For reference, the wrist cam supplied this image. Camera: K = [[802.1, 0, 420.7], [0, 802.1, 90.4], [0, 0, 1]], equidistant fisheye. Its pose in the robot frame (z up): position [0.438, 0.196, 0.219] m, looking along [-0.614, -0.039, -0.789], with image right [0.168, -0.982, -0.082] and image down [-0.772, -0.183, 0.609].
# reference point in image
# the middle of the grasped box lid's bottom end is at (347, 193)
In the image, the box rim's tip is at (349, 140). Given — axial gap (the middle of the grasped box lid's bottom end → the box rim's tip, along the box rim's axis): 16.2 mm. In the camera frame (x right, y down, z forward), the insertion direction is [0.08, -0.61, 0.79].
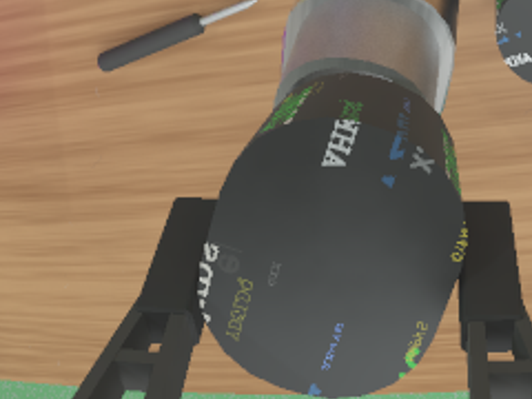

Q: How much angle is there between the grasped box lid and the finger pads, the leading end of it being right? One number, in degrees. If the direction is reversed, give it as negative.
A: 0.0
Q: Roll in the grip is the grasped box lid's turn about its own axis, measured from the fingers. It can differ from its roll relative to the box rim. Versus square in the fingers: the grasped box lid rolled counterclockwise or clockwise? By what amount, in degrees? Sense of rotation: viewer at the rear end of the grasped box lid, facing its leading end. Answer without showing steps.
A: 18.7° clockwise
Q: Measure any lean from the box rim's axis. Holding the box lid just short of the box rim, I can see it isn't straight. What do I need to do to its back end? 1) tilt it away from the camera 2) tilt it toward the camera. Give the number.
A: 1
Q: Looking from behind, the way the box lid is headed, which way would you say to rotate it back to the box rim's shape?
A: Counterclockwise.
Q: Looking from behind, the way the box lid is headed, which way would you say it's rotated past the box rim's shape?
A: Clockwise.
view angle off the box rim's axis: 42.3°
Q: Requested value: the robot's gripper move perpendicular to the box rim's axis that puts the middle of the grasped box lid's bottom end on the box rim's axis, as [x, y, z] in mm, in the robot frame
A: [-1.6, 2.0, 0.0]
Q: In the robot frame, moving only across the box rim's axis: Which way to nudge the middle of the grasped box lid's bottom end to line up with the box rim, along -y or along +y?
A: +y
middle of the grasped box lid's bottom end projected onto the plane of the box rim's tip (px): (360, 136)
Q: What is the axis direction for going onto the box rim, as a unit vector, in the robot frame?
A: [0.00, 0.00, -1.00]
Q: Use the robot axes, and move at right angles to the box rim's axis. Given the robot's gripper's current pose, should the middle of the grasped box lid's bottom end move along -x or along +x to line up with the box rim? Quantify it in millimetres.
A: 1.6 mm -x
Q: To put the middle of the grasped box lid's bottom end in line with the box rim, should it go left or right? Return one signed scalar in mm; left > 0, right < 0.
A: 2.0
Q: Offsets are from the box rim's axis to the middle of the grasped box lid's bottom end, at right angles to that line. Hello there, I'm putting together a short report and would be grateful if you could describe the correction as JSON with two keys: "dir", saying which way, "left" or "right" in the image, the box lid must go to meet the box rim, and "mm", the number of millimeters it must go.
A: {"dir": "left", "mm": 2.0}
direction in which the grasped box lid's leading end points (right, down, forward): [0.00, -0.21, 0.98]
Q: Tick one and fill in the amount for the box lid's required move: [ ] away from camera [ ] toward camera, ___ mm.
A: Away from camera, 1.7 mm
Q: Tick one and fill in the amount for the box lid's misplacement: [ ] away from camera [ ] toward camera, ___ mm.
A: Toward camera, 1.7 mm
